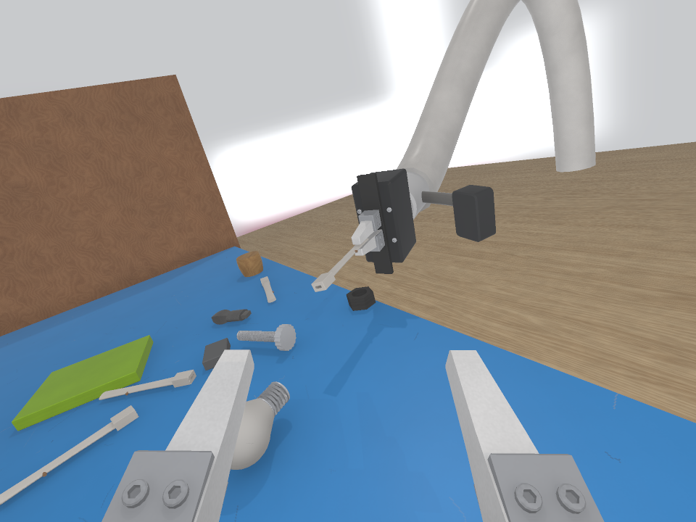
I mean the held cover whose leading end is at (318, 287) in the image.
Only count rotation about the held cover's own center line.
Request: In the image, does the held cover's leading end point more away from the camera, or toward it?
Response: toward
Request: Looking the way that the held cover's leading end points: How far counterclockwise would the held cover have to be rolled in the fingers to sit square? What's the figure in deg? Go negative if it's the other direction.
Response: 14
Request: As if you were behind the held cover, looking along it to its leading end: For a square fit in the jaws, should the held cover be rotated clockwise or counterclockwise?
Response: counterclockwise
